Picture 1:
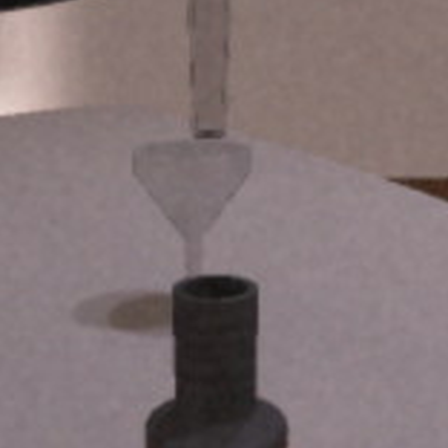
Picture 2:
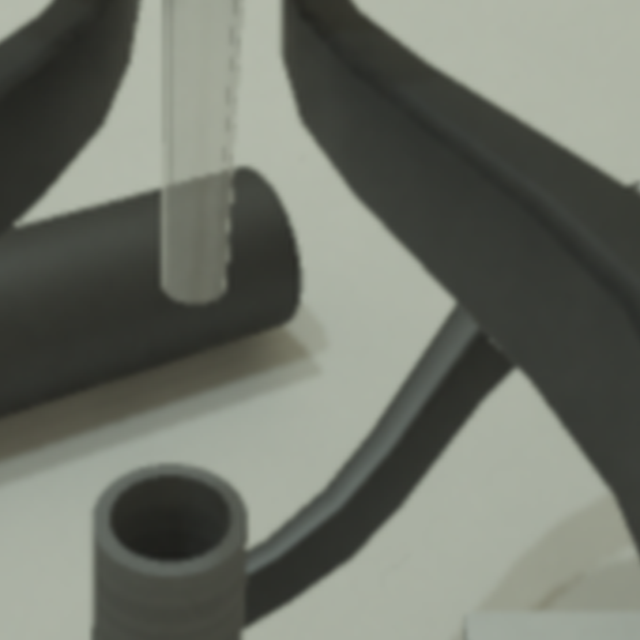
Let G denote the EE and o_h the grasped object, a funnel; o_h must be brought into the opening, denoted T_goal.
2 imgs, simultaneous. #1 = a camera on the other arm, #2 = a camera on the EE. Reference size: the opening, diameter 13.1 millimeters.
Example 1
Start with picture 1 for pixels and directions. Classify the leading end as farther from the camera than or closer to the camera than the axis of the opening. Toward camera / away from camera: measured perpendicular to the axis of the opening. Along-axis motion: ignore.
closer
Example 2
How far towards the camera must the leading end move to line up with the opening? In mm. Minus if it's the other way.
-1.5
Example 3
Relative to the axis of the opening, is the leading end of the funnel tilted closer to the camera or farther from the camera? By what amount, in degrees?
0 deg
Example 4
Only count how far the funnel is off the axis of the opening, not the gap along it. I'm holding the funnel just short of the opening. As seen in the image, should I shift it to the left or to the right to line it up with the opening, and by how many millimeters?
To the right, 1.0 mm
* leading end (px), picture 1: [209, 136]
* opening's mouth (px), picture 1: [215, 287]
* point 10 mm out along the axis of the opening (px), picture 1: [214, 237]
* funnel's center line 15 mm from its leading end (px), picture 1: [209, 54]
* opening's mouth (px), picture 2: [170, 517]
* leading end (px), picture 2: [193, 284]
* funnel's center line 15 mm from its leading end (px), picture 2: [197, 154]
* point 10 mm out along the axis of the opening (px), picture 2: [172, 440]
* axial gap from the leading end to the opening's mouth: 29.4 mm
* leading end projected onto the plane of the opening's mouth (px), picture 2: [187, 518]
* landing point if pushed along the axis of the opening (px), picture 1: [210, 289]
